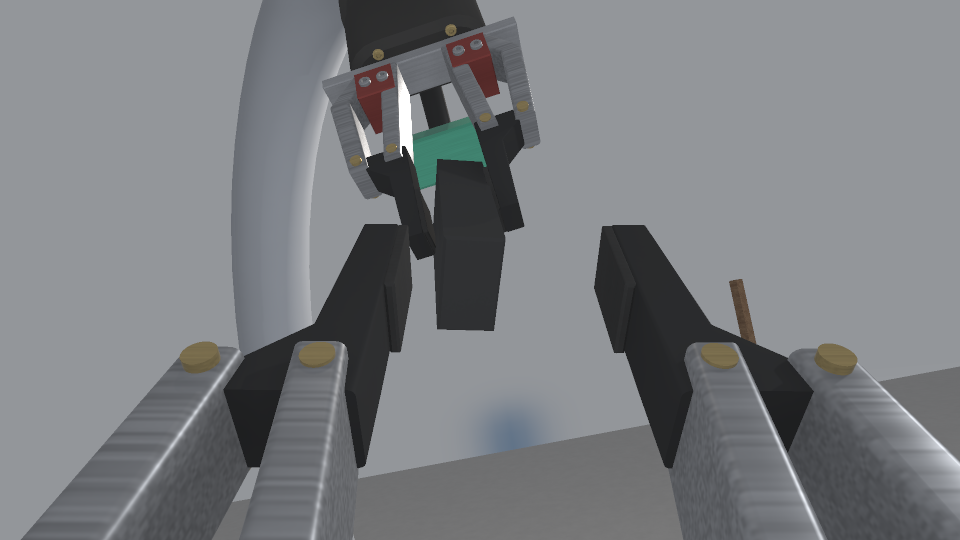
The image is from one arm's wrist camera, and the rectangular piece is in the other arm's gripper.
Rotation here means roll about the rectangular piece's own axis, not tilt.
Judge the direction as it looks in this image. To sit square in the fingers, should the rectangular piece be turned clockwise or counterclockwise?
counterclockwise
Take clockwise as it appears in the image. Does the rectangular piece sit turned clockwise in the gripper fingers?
yes
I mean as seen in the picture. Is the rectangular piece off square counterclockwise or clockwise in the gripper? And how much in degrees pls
clockwise, 22 deg
